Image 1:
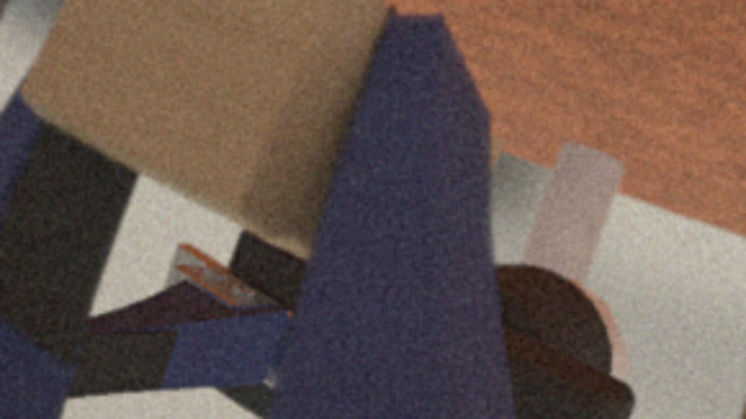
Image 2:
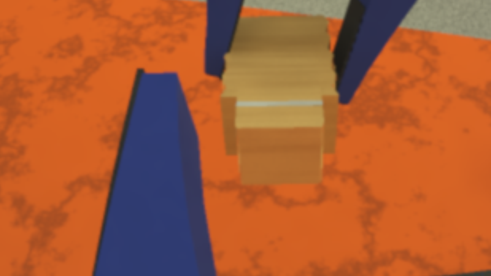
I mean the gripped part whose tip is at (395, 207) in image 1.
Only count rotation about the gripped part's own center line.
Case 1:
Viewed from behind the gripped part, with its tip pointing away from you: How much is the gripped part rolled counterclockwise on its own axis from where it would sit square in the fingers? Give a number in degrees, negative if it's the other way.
-17.9
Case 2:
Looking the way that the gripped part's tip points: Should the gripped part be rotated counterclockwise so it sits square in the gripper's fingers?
yes
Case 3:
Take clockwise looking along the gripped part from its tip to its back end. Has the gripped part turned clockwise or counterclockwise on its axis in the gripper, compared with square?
counterclockwise
